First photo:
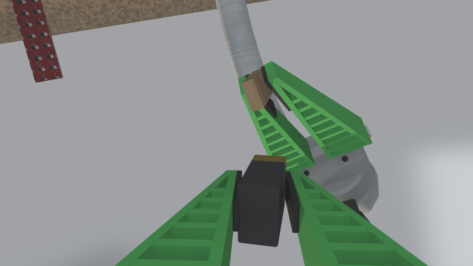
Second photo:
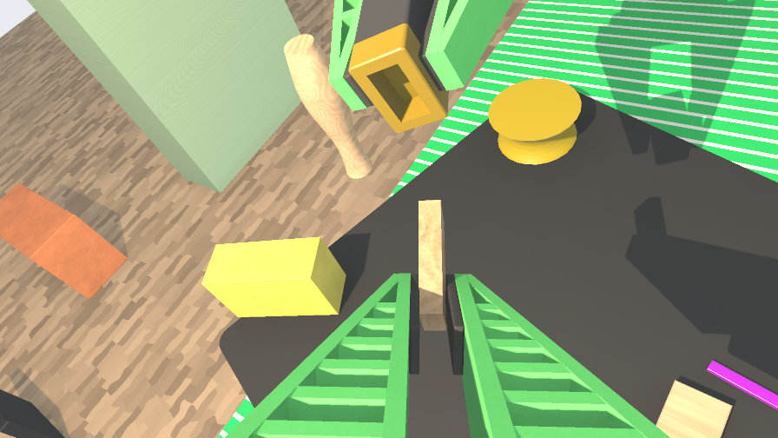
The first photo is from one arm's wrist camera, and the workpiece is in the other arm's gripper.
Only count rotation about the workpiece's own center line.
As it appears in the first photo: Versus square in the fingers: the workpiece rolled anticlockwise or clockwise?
clockwise
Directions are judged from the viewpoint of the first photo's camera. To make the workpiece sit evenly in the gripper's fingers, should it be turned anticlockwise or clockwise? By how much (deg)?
6.6° anticlockwise
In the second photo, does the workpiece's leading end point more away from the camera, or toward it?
away
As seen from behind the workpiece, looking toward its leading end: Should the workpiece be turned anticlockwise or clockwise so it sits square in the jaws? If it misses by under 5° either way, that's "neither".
clockwise
